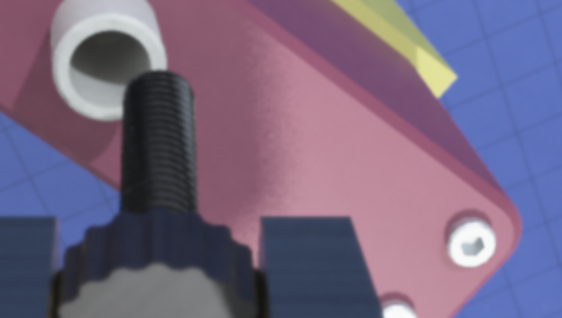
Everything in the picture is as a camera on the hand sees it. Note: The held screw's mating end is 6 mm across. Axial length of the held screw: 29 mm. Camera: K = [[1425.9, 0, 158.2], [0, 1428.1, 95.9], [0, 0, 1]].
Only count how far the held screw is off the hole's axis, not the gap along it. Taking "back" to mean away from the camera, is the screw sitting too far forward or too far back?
too far back
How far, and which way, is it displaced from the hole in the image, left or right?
4 mm right
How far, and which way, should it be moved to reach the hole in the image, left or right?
4 mm left
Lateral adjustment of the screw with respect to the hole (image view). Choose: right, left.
Left
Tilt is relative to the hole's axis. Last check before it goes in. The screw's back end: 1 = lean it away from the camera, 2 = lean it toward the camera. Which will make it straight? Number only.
2
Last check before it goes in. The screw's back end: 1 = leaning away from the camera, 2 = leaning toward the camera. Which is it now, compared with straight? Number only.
1
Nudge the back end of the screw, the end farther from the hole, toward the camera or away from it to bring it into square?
Toward the camera
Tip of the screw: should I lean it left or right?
Left.
